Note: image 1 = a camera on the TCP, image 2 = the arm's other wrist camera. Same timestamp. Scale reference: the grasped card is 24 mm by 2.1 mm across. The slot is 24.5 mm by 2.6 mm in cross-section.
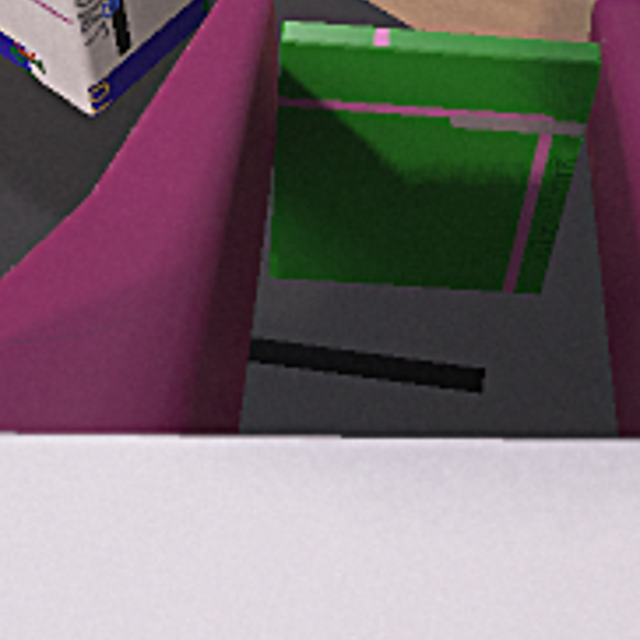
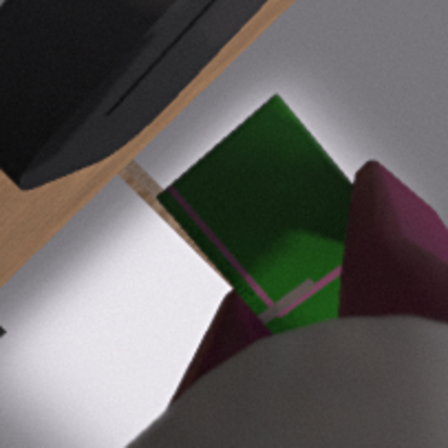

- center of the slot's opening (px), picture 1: (355, 363)
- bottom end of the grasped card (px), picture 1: (405, 277)
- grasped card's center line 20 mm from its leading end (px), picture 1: (427, 139)
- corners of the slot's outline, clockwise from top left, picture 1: (230, 334), (485, 368), (482, 393), (224, 358)
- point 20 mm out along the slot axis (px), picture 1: (350, 244)
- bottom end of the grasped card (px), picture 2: (214, 146)
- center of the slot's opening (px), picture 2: (163, 54)
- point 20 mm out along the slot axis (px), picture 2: (265, 158)
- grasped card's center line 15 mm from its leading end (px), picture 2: (282, 226)
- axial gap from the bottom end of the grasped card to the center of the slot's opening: 13.7 mm
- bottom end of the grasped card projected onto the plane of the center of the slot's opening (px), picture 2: (145, 76)
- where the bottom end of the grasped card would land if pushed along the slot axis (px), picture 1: (404, 356)
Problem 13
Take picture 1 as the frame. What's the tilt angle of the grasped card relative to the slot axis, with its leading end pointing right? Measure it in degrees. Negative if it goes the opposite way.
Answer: -5
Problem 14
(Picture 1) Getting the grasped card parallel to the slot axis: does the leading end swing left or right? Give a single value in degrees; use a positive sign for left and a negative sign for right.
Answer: -5
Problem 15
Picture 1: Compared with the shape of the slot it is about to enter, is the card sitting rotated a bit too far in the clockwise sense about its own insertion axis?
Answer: No
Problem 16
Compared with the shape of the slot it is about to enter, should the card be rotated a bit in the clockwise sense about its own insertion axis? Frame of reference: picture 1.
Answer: Yes
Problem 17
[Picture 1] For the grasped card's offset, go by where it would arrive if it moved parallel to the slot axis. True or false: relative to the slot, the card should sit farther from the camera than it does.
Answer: False
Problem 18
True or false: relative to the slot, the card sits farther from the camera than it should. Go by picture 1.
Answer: True
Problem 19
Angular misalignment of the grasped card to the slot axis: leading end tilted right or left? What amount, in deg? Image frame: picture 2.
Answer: 4 deg right
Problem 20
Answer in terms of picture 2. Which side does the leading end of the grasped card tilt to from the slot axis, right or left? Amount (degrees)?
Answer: 4 deg right
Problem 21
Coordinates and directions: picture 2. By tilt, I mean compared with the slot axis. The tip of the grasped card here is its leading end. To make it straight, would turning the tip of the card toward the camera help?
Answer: No
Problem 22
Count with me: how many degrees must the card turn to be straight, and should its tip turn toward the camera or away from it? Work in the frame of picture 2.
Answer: 2 degrees, away from the camera.
